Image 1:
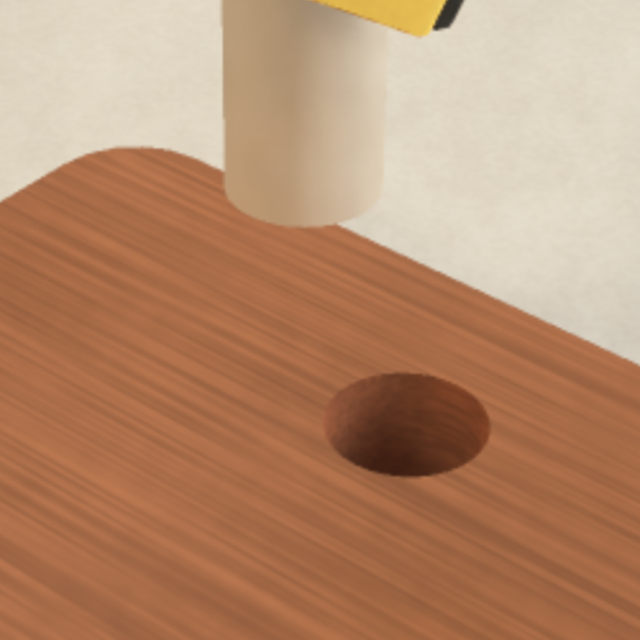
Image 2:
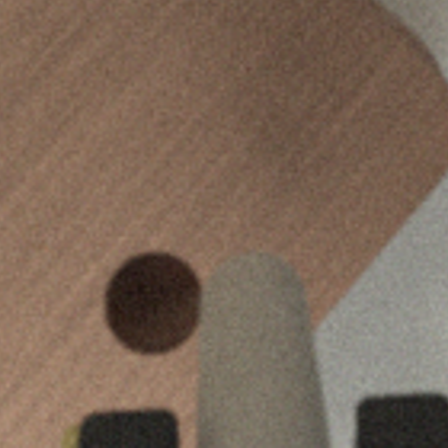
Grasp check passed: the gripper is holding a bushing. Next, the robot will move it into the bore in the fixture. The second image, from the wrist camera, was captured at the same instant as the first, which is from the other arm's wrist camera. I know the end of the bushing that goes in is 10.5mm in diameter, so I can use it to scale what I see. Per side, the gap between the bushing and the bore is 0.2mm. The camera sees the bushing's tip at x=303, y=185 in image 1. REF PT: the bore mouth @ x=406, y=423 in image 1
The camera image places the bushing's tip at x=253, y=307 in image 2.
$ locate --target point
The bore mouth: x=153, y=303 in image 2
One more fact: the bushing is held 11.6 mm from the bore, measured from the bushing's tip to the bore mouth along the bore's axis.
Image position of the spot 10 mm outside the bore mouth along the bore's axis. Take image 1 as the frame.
x=412, y=299
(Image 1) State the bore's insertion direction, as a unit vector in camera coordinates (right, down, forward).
[0.00, 0.79, 0.61]
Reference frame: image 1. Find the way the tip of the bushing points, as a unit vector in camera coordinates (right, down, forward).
[0.00, 0.82, 0.58]
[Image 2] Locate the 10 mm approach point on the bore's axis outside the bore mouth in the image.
x=143, y=367
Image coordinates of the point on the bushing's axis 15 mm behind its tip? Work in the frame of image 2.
x=261, y=423
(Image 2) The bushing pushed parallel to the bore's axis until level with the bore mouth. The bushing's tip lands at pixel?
x=253, y=240
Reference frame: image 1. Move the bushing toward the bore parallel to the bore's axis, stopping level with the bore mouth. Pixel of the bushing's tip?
x=301, y=327
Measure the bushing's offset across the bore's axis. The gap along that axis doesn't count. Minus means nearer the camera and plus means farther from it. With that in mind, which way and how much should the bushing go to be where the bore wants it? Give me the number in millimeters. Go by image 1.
-10 mm
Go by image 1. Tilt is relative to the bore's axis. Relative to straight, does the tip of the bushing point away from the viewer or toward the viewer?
toward
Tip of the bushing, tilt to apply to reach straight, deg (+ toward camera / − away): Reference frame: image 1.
-2°
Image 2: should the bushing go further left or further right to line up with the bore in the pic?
further left
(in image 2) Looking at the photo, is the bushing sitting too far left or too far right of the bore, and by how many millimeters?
Too far right, 10 mm
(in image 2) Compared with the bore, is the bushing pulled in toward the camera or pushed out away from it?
Pulled in
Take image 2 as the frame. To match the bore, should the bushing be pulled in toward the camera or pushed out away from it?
Pushed out
